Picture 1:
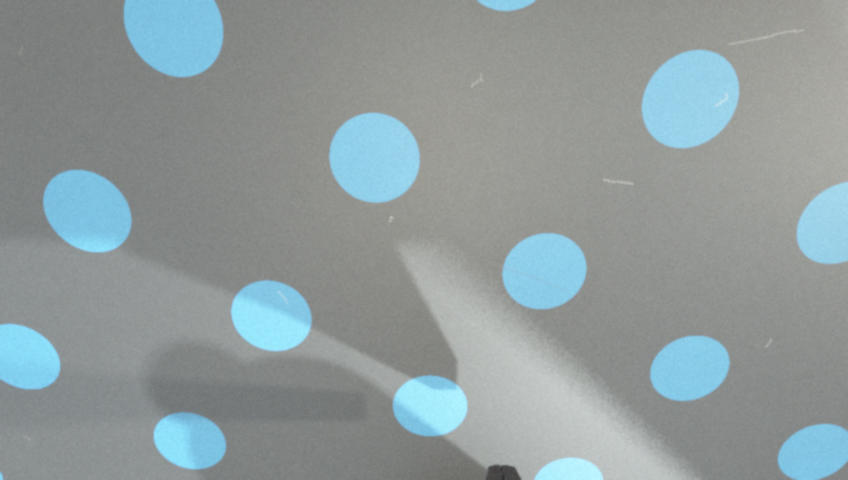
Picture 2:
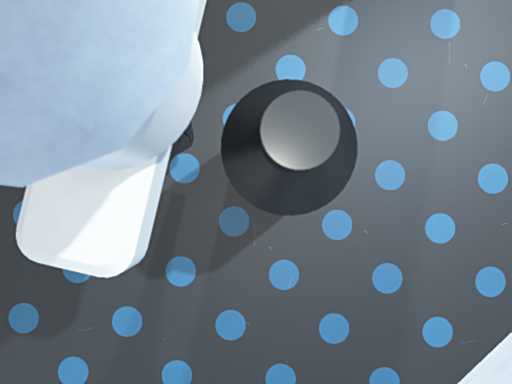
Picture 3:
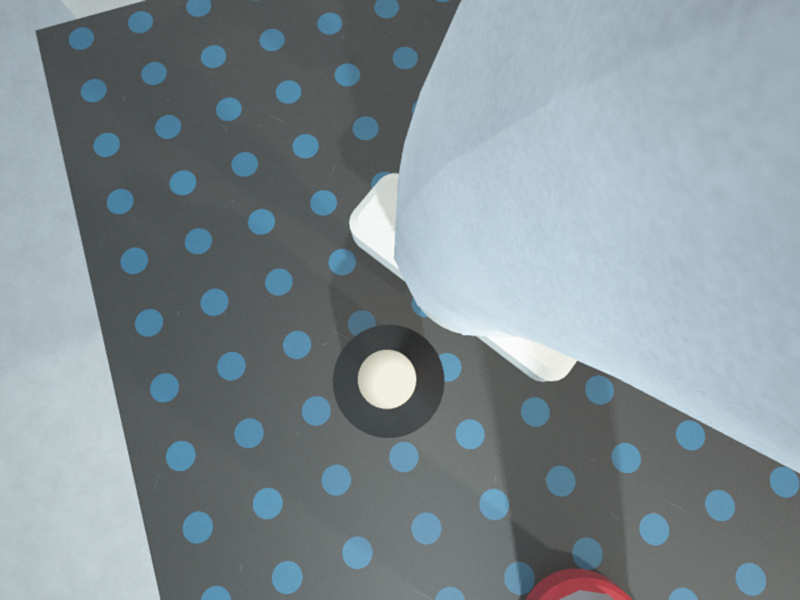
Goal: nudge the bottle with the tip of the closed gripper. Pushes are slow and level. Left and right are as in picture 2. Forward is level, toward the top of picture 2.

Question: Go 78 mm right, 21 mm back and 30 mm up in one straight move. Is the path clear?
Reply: No.
